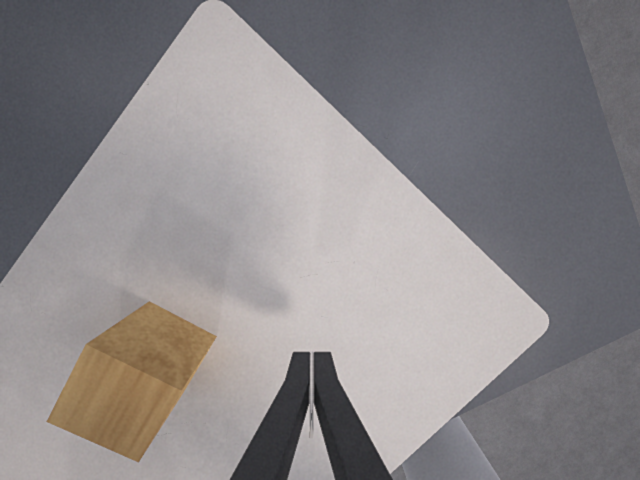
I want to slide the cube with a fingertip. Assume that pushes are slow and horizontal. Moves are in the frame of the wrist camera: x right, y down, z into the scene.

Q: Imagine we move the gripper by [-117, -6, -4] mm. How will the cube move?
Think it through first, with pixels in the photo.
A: The push goes from [311, 363] to [89, 355].
In the photo, it goes mostly left.
The center of mass is at [144, 372]. Projected to the push's height, it's at [126, 392].
The push's line passes above the center of mass.
Pushing left, above the center of mass, turns it counterclockwise.
Answer: It slides, and turns counterclockwise by about 25° (seen from above).

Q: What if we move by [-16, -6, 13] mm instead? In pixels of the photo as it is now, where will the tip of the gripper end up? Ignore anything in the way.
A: [286, 342]

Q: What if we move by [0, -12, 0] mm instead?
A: [311, 340]
